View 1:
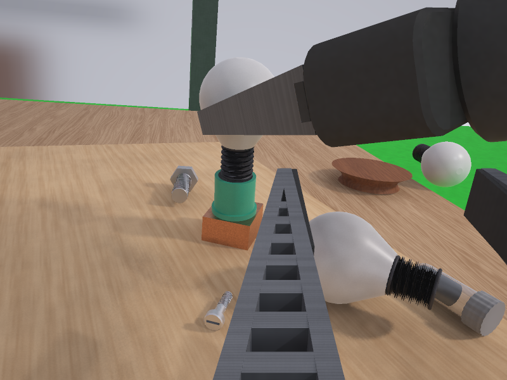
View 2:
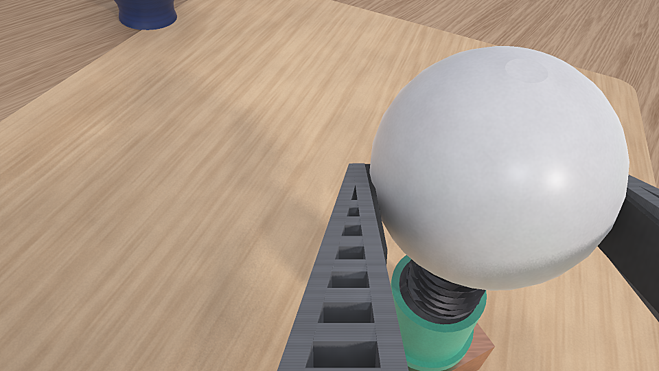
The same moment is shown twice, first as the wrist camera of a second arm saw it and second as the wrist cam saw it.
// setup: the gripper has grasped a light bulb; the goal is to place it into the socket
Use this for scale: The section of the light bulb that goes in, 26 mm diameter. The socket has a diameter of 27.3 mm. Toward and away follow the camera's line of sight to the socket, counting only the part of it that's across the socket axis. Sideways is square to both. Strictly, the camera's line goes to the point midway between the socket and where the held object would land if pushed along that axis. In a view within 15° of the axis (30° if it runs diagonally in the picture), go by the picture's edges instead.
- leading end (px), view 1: (236, 174)
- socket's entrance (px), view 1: (235, 175)
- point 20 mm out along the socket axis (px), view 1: (236, 151)
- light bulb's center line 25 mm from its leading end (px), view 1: (237, 144)
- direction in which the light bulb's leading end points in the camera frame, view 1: [-0.06, 0.89, 0.45]
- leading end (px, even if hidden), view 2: (442, 286)
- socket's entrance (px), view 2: (438, 287)
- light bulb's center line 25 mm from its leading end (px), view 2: (457, 247)
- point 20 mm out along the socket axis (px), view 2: (450, 256)
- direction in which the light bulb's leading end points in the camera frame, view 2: [0.00, 0.65, 0.76]
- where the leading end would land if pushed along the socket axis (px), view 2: (442, 287)
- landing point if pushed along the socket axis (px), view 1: (236, 174)
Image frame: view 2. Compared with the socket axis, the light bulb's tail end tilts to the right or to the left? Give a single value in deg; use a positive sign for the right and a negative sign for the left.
0
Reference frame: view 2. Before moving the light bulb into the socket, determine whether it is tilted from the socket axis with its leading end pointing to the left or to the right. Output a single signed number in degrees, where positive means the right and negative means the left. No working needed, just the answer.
0
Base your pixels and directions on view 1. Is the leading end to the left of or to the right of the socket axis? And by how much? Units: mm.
right, 0.9 mm
